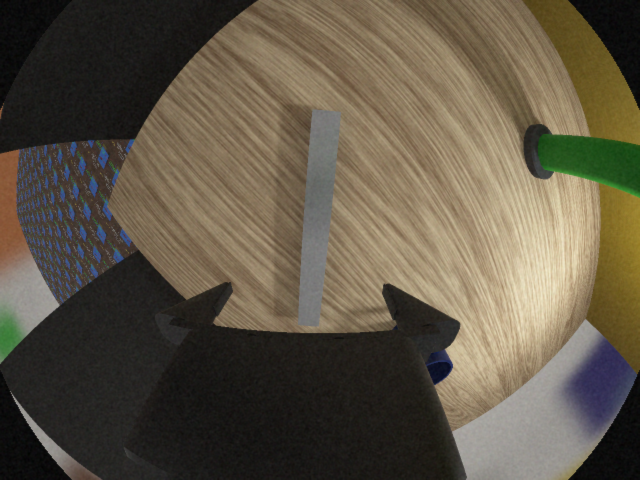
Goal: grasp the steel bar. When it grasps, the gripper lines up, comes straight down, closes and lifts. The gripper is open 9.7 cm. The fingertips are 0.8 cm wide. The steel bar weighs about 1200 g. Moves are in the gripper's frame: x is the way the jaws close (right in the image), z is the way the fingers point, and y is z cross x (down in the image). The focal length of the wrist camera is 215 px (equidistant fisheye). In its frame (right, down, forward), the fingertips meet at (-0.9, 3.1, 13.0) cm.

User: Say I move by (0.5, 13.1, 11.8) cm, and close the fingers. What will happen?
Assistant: It swings in the fingers, since they grip too far from its center of mass.

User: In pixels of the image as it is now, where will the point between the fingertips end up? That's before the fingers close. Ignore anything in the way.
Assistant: (318, 320)

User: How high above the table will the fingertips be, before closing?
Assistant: 1.0 cm

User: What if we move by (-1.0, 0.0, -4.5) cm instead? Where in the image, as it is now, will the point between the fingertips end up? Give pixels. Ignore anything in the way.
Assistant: (277, 343)

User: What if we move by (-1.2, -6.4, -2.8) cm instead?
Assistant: (263, 190)

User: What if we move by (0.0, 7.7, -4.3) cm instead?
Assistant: (306, 410)

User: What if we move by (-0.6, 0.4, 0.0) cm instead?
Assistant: (296, 294)

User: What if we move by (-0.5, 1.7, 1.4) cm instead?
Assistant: (300, 297)

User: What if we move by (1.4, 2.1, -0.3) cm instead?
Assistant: (328, 318)

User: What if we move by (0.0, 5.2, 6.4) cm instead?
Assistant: (312, 297)

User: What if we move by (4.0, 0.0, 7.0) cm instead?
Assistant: (354, 246)
